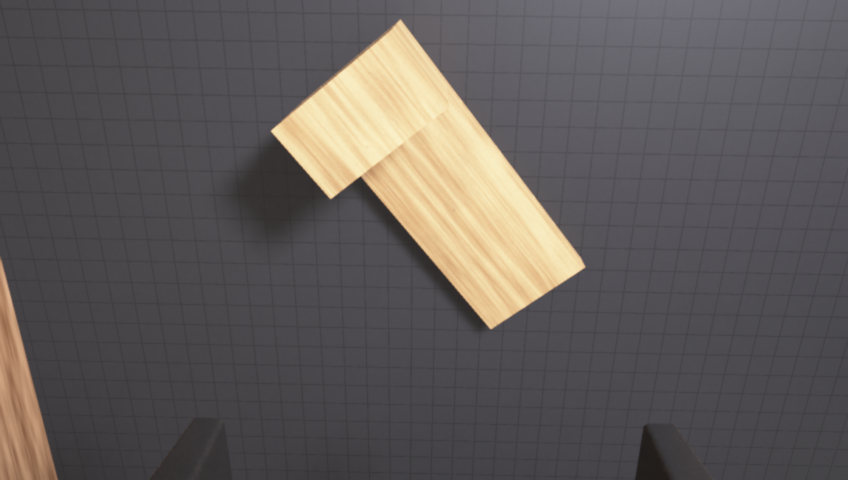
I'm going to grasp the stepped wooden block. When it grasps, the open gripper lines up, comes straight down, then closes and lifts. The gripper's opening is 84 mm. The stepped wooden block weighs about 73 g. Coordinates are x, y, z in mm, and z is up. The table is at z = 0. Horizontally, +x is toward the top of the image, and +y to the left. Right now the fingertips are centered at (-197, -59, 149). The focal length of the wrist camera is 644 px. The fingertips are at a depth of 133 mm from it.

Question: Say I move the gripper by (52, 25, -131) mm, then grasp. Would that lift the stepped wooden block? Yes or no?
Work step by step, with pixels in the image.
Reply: Open fingertips: (250, 99) and (480, 100)
Their height above the table: 19 mm
Way in: clear.
The fingers overlap it by 37 mm from their tips.
Width at the pads: 55 mm
Once gripped, the pads press on it head-on.
Weight: about 73 g
Center of mass: (409, 147), 23 mm horizontally from the middle of where it's gripped
The pads can hold that.
Answer: Yes

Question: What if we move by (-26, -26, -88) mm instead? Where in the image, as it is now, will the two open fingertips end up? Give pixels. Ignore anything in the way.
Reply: (387, 346) and (628, 348)

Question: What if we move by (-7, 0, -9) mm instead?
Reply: (245, 461) and (620, 465)
